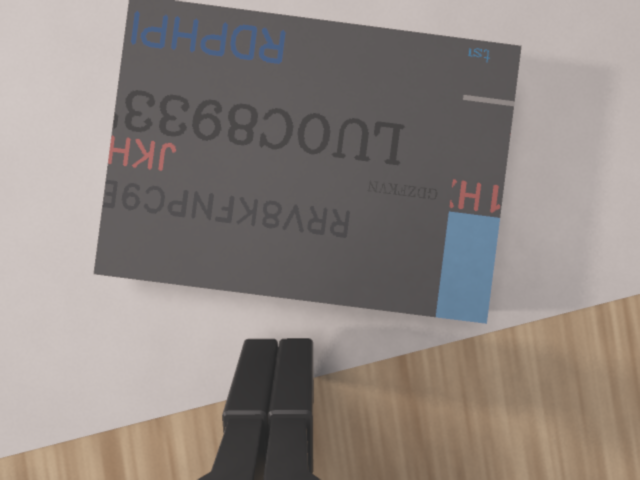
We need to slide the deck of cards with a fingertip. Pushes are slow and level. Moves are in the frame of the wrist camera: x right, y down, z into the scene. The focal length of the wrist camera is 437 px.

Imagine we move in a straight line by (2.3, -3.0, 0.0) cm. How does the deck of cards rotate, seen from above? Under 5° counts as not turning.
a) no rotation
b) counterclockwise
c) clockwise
b

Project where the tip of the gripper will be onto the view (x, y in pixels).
(365, 250)

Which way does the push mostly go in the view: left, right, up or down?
up
